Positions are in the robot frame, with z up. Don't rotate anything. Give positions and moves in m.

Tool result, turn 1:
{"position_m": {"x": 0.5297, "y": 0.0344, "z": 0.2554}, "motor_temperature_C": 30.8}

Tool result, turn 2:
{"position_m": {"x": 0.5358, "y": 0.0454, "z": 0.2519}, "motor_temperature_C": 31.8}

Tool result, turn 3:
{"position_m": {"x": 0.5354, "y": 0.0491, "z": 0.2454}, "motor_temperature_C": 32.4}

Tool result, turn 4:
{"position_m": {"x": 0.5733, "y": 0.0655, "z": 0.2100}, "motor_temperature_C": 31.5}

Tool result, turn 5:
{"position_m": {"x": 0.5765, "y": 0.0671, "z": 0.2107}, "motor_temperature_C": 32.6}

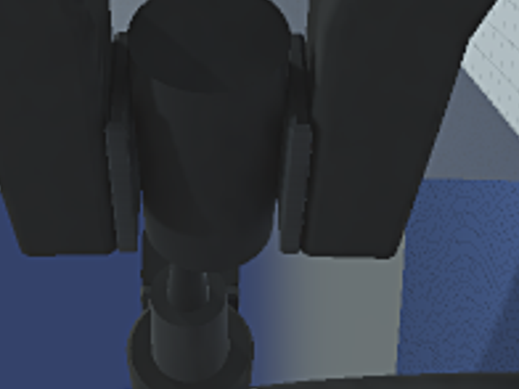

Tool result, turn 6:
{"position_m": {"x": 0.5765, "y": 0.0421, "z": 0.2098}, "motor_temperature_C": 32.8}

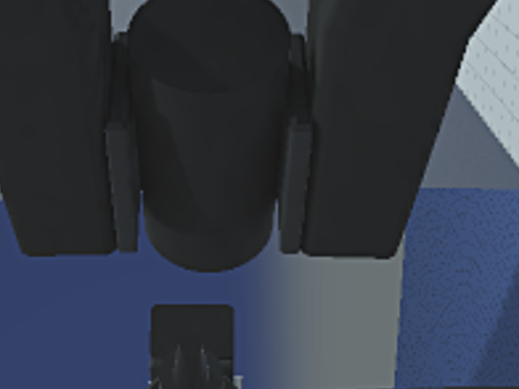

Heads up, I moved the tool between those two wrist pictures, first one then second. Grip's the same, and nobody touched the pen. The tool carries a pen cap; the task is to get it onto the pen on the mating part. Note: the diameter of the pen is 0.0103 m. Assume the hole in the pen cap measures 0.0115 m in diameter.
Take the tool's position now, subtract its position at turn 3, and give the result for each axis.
{"x": 0.0411, "y": -0.0070, "z": -0.0356}
